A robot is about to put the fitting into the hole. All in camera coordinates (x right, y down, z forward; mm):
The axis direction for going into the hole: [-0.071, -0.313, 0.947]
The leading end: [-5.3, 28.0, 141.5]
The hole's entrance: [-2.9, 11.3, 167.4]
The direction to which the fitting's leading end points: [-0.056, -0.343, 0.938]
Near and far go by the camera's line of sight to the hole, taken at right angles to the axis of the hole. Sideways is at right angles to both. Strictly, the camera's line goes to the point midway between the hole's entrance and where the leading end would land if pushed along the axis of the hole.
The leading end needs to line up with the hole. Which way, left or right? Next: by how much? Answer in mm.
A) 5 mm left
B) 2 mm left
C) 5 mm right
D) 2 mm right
C
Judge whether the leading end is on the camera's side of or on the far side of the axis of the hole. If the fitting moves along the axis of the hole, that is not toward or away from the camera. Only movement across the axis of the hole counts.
Far side
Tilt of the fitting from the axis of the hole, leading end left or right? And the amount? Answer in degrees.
1° right
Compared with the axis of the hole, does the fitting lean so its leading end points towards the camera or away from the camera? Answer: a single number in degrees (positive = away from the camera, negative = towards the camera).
-2
